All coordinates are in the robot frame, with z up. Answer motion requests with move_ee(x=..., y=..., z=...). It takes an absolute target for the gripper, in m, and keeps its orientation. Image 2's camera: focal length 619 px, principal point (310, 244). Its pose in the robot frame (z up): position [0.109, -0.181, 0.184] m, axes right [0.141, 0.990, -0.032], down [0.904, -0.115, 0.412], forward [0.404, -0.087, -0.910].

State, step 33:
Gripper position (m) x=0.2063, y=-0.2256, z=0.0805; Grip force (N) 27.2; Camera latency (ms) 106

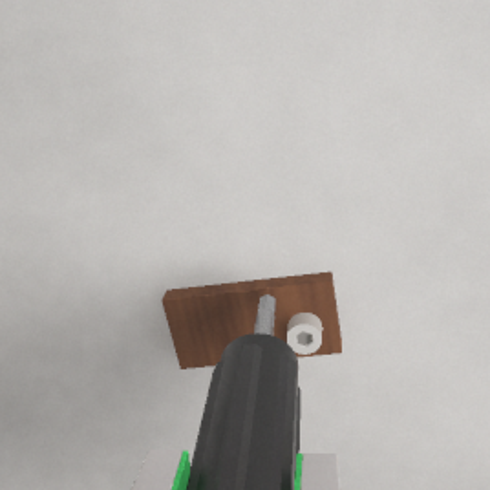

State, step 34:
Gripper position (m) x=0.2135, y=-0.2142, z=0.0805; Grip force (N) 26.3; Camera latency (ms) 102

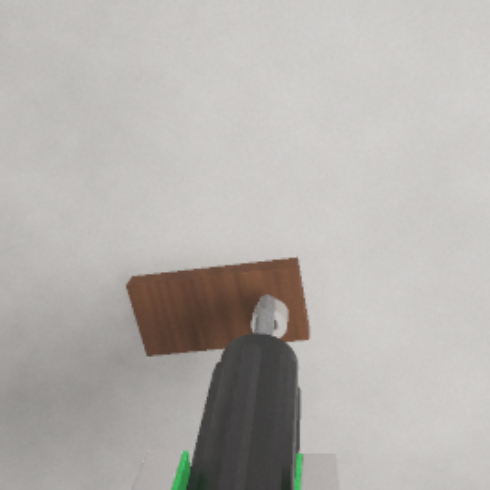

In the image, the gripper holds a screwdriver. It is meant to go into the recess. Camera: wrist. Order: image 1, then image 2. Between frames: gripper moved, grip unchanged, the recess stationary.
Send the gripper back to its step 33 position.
move_ee(x=0.2063, y=-0.2256, z=0.0805)
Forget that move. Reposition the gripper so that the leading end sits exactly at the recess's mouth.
move_ee(x=0.2234, y=-0.2155, z=0.0803)
